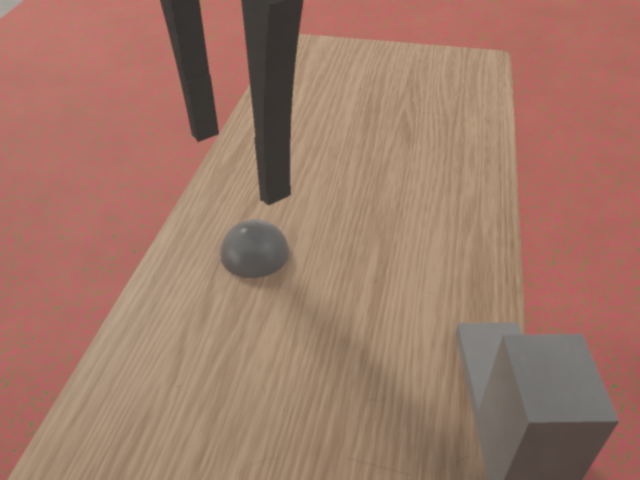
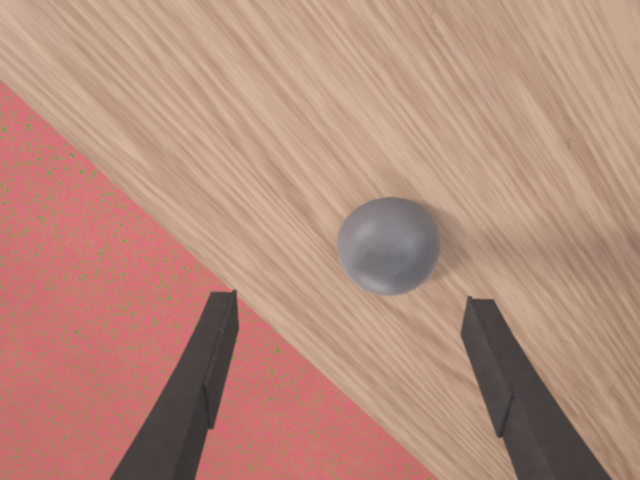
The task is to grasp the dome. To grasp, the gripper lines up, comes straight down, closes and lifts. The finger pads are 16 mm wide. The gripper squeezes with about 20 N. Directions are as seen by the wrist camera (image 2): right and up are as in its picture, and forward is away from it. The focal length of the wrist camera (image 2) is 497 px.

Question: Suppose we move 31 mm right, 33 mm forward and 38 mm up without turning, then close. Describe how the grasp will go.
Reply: A finger catches its edge, and pushes it aside.

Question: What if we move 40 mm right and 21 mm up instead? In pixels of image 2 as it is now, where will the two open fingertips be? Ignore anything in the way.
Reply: (357, 247) and (582, 253)

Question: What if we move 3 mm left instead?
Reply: (229, 309) and (454, 315)

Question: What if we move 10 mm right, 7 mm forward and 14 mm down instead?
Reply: (270, 346) and (487, 352)

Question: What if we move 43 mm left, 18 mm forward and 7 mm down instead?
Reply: (130, 321) and (334, 326)

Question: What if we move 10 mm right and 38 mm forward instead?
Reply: (278, 296) and (462, 301)

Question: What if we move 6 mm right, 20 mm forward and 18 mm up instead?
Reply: (261, 252) and (463, 258)
